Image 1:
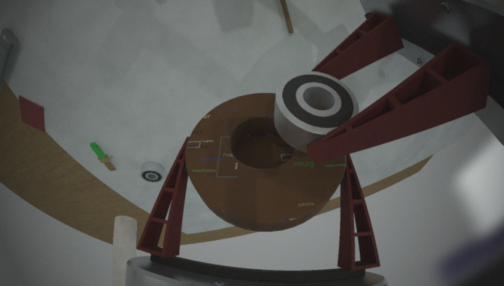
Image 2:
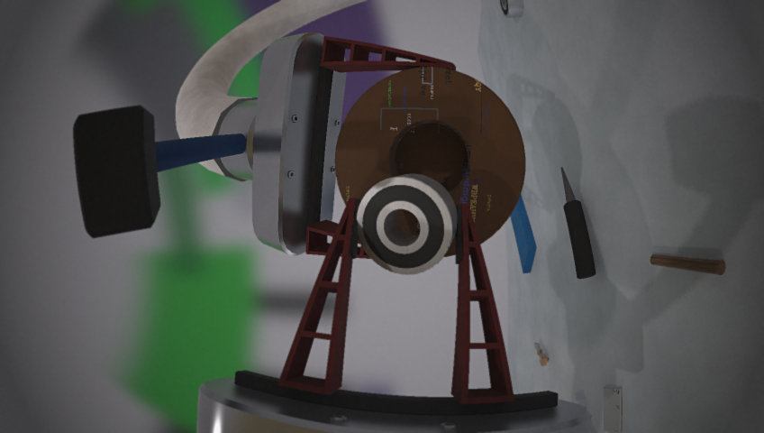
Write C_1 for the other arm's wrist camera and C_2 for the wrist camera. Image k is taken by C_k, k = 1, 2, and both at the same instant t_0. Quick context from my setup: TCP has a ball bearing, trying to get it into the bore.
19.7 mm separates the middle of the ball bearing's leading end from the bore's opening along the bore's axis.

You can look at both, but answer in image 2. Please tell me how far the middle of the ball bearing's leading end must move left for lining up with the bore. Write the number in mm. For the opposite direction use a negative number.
-5.2
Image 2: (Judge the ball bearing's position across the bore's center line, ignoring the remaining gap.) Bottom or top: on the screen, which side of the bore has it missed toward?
bottom
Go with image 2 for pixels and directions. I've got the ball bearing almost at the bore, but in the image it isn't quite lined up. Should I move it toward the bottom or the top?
top
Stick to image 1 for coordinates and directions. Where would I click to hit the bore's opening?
(263, 139)
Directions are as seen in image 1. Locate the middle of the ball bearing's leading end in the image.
(312, 120)
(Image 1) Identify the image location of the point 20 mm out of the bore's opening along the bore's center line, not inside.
(263, 114)
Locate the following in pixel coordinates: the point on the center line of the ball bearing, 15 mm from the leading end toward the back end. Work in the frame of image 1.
(318, 100)
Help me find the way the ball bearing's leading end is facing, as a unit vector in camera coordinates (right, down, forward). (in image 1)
[0.04, 0.52, 0.85]
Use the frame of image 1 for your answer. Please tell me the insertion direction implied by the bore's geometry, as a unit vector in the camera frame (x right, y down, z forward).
[0.05, 0.64, 0.77]
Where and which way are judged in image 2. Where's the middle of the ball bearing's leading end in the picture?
(413, 218)
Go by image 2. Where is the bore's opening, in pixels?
(429, 160)
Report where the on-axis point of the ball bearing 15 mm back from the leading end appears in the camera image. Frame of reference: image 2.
(402, 226)
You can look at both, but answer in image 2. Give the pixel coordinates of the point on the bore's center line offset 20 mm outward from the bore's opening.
(425, 162)
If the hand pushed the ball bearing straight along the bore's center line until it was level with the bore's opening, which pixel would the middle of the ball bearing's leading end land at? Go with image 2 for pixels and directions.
(417, 210)
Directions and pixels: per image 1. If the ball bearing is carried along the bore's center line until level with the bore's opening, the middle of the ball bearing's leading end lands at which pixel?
(306, 144)
